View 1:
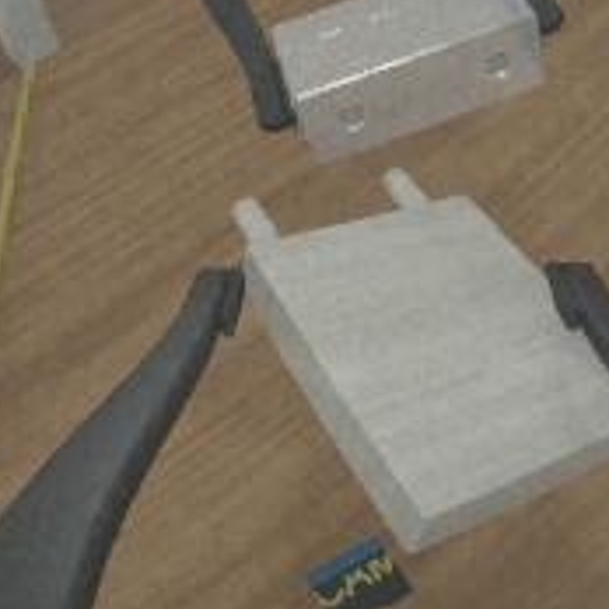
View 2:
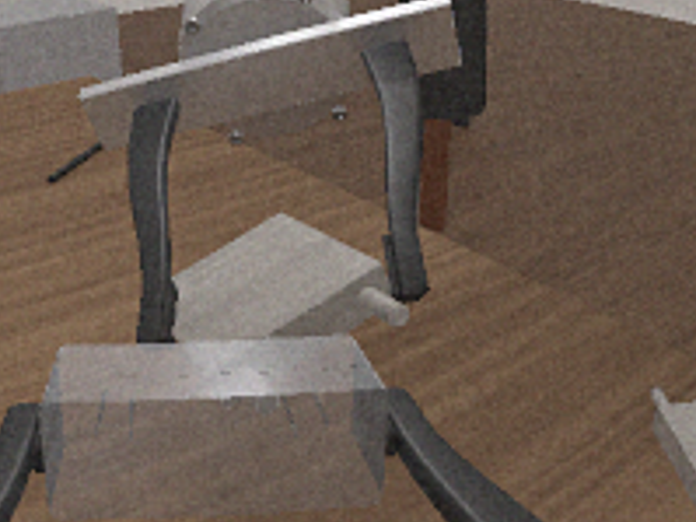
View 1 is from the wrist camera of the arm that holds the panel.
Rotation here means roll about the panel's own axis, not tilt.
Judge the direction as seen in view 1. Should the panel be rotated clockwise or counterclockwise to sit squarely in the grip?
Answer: Counterclockwise
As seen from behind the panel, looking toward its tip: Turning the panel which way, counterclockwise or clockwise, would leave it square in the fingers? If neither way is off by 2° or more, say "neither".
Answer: Counterclockwise
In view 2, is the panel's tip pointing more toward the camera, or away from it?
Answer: Toward
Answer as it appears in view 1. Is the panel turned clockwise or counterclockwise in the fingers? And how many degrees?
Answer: 10° clockwise
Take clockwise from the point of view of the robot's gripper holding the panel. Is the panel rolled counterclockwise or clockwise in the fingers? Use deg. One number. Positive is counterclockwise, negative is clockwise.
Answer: -10
